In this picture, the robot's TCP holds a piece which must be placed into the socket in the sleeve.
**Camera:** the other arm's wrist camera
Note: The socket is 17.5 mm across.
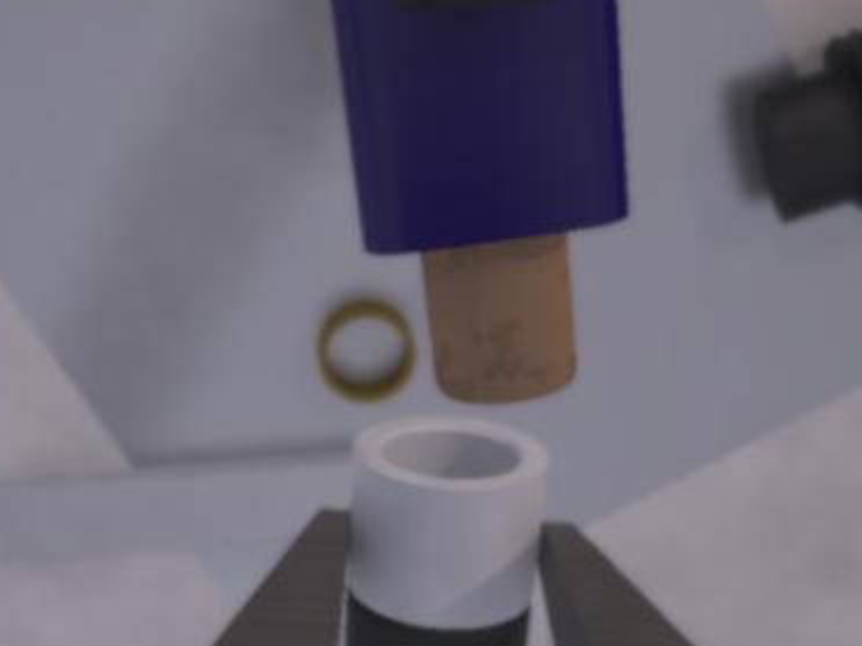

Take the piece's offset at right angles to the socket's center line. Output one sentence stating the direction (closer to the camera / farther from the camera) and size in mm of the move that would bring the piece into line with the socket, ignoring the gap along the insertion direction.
Move it 15.2 mm farther from the camera.
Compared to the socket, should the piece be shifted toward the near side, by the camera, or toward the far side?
Toward the far side, 15.2 mm.
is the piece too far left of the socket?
no
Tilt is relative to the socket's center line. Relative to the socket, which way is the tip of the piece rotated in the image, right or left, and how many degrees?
Right, 10.4 degrees
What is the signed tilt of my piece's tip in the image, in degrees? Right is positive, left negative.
10.4°
